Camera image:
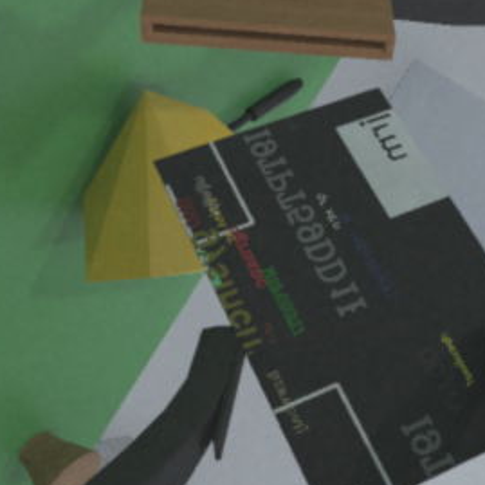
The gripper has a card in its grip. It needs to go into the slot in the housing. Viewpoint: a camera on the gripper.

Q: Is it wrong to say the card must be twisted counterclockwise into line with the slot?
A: Yes
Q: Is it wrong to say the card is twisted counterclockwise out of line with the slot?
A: No
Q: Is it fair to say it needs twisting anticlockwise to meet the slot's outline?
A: No
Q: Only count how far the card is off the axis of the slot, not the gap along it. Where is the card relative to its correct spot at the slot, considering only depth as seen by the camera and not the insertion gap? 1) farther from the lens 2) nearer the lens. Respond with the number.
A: 1
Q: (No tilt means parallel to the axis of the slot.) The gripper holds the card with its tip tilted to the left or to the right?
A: The tip is tilted to the left.
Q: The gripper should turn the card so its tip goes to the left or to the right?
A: So the tip goes to the right.
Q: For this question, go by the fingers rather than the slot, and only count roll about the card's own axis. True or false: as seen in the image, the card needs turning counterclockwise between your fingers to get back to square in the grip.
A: True
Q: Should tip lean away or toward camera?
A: away
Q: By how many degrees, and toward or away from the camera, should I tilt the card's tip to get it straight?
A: 13 degrees, away from the camera.
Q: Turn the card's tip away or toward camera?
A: away
